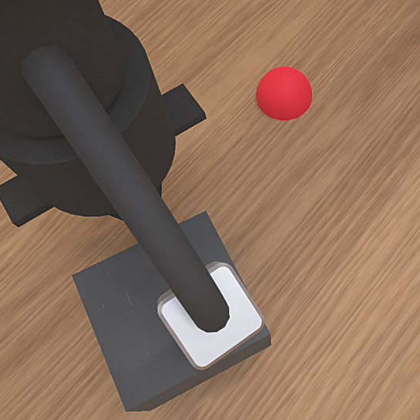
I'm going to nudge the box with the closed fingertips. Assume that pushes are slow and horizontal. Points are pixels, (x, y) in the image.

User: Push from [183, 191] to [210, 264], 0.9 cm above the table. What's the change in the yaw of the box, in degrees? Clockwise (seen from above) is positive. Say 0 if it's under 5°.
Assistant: 11
